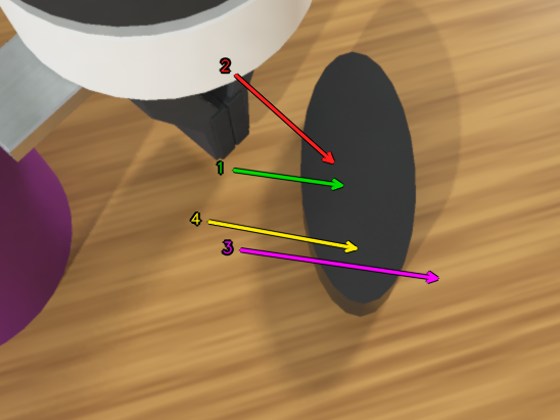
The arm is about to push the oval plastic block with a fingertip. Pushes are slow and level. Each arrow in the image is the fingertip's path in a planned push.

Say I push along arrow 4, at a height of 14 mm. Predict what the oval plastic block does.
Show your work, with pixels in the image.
The push goes from [209, 221] to [355, 248].
In the image, it goes mostly right.
The center of mass is at [356, 181]. Projected to the push's height, it's at [357, 176].
The push's line passes below the center of mass.
Pushing right, below the center of mass, turns it counterclockwise.
Answer: It slides, and turns counterclockwise by about 30° (seen from above).
